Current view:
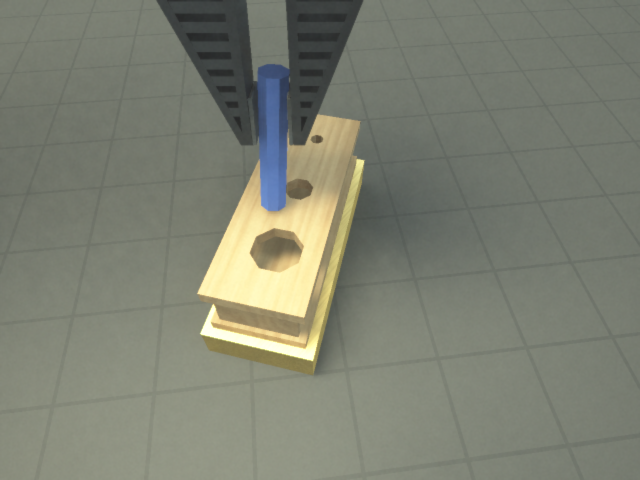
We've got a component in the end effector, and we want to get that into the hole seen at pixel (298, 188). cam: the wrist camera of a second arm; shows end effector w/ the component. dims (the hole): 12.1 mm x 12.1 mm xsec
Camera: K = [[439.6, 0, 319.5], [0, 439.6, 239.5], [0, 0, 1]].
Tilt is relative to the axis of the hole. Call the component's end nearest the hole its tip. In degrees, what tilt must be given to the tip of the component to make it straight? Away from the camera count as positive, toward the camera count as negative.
+7.0°

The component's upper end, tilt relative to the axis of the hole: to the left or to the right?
right

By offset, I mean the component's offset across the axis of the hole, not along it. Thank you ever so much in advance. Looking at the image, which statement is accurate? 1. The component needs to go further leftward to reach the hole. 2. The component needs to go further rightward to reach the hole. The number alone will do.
2

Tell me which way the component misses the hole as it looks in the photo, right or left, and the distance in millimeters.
Left, 11.6 millimeters

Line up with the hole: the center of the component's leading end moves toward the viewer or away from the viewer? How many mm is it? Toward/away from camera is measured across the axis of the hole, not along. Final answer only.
away, 8.8 mm

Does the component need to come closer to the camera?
No.
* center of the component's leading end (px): [273, 202]
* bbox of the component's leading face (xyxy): [261, 194, 285, 211]
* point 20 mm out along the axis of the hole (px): [297, 155]
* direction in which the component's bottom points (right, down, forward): [-0.08, 0.69, 0.72]
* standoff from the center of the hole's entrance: 2.1 mm
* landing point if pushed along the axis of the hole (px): [273, 205]
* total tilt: 8.5°
